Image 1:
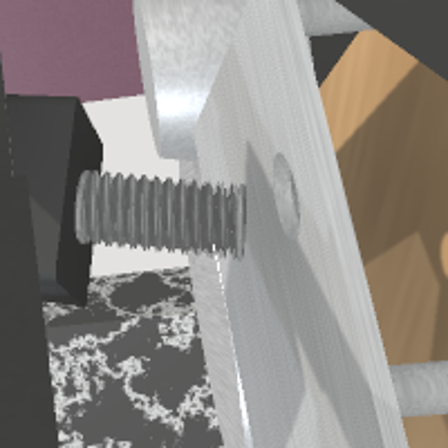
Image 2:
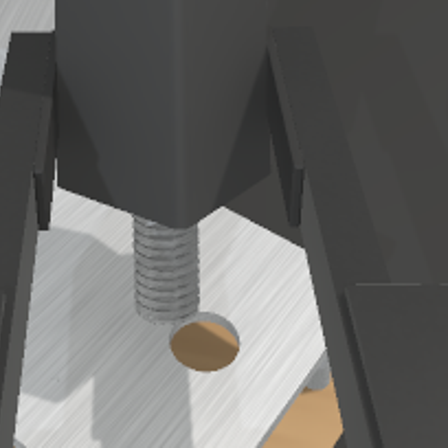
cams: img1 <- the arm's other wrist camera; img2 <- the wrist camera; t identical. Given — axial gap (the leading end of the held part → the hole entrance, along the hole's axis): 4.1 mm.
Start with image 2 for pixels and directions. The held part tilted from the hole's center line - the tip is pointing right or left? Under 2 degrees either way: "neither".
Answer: neither
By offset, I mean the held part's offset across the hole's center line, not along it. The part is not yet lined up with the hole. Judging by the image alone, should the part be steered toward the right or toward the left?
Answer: Toward the right
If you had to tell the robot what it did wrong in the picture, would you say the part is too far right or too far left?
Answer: I'd say it's too far left.
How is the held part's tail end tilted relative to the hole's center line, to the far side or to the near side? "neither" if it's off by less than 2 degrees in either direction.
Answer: far side
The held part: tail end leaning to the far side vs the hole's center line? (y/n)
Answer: yes
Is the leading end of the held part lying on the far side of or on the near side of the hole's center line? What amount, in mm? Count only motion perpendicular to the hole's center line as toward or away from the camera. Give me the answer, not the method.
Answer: far side, 2.3 mm
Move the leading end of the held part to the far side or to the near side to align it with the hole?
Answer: near side
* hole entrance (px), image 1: (285, 196)
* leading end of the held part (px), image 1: (244, 222)
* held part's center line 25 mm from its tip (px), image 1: (49, 202)
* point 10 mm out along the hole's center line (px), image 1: (201, 205)
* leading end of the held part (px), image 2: (167, 307)
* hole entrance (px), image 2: (204, 340)
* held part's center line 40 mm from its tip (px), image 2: (162, 51)
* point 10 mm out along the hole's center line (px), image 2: (205, 293)
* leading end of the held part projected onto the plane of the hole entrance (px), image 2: (167, 326)
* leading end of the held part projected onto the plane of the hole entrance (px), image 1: (277, 219)
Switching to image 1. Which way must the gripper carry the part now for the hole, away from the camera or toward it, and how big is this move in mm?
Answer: Toward the camera, 5.5 mm.
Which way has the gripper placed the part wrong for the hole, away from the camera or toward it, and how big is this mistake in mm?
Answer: Away from the camera, 5.5 mm.
